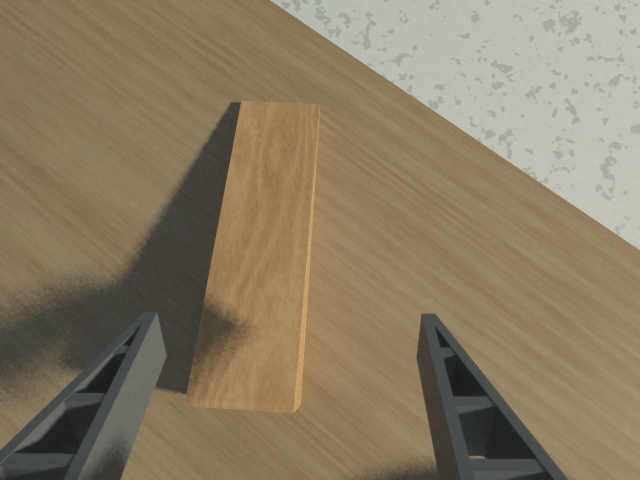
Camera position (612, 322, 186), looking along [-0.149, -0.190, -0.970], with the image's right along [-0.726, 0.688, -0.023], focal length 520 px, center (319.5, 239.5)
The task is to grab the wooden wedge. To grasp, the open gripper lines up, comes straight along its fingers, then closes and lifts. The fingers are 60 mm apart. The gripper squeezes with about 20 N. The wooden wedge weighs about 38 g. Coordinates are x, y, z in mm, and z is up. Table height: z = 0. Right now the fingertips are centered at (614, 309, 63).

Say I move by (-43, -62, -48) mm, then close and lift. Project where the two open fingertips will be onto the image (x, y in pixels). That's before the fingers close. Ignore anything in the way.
(188, 133) and (355, 132)

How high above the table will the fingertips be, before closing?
15 mm

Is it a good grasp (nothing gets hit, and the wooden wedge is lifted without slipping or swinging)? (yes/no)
no

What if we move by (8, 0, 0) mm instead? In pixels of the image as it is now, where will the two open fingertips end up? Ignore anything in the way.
(134, 359) and (393, 361)
